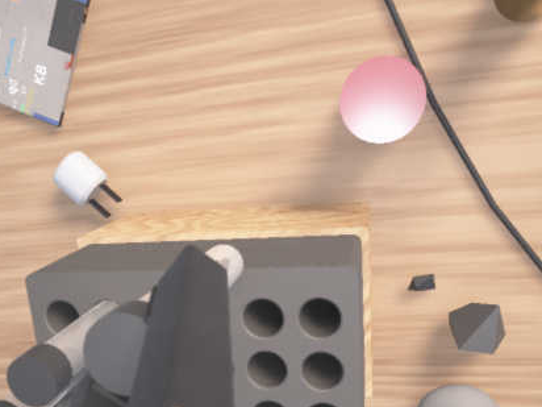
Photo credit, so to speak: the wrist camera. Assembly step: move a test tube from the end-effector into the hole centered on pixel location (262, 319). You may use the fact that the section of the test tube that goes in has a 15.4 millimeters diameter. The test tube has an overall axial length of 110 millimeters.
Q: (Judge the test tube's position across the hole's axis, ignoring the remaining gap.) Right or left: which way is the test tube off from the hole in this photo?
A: It's off to the left.
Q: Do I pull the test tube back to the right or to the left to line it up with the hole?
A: right
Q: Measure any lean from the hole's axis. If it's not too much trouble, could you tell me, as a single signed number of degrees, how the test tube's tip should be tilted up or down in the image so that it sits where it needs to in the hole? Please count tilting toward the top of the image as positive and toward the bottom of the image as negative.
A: +5.0°
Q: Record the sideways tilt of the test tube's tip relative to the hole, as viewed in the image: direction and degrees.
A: Left, 2.6°
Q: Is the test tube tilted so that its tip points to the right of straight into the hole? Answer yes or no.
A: no
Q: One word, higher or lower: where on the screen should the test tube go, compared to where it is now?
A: lower
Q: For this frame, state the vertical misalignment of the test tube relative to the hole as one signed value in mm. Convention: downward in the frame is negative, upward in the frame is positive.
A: +21.8 mm
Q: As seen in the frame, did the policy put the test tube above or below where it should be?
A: Above
